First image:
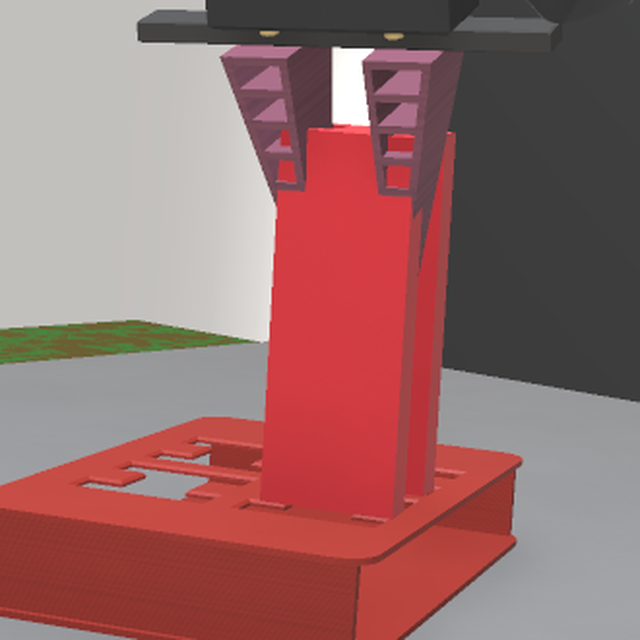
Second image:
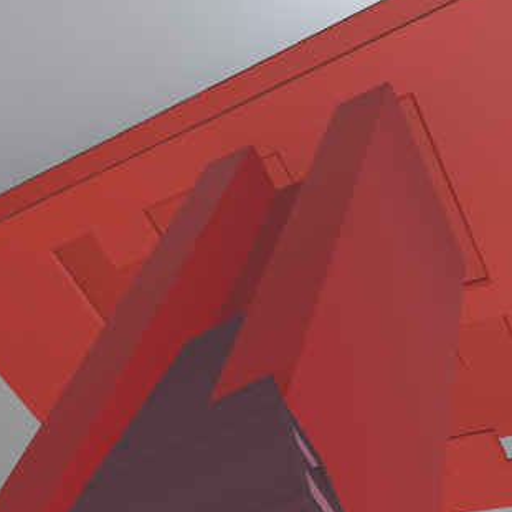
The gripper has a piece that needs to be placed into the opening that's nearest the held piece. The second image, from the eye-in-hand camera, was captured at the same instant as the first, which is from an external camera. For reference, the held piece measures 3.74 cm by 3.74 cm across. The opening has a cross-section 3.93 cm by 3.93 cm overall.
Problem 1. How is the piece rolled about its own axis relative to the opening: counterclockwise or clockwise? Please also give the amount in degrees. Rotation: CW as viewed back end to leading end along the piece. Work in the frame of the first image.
clockwise, 1 degree

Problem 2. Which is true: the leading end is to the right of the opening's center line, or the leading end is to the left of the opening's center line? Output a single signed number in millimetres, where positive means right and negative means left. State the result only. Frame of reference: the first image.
5.7

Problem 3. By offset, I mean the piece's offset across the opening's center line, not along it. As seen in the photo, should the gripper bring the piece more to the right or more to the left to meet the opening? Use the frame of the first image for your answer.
It should bring it more to the left.

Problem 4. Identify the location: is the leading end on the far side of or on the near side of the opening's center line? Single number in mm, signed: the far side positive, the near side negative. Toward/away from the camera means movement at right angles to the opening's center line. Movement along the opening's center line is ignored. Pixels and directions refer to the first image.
-1.4

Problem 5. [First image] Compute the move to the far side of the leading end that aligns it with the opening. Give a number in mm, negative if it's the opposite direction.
1.4

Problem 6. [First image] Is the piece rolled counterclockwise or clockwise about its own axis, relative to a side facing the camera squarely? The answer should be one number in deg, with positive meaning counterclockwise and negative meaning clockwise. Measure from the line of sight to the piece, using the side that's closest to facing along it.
-19

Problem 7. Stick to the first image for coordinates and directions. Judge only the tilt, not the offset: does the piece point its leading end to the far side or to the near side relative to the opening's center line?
far side

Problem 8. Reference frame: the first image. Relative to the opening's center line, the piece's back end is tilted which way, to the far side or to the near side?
near side

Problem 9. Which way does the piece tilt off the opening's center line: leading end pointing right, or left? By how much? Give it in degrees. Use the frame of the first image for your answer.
right, 1 degree
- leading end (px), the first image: [349, 494]
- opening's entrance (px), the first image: [327, 503]
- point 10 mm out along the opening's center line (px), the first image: [330, 467]
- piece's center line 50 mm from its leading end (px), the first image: [359, 314]
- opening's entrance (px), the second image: [355, 229]
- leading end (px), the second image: [337, 213]
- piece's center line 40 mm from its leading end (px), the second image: [295, 334]
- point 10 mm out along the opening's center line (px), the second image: [345, 256]
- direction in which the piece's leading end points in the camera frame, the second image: [0.24, -0.66, 0.71]
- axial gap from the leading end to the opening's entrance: 3.1 mm
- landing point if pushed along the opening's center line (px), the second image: [340, 205]
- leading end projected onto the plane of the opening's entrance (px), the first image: [348, 506]
